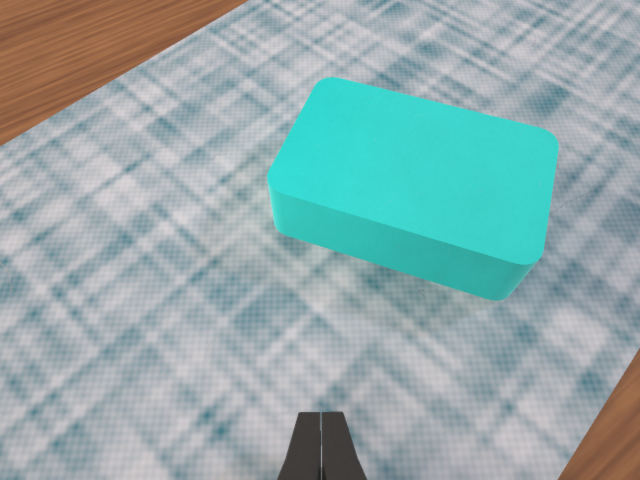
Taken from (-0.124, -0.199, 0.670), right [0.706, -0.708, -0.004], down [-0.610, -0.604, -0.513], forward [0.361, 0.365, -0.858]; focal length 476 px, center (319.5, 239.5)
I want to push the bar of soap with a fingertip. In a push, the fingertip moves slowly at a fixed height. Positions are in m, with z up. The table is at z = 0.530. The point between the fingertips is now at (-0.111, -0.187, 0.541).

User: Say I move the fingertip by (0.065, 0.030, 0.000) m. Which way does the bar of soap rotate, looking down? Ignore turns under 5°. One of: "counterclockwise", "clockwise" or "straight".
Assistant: straight

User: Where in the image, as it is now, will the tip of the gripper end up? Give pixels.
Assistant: (395, 218)

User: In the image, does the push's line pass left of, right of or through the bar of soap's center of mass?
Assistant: Through it
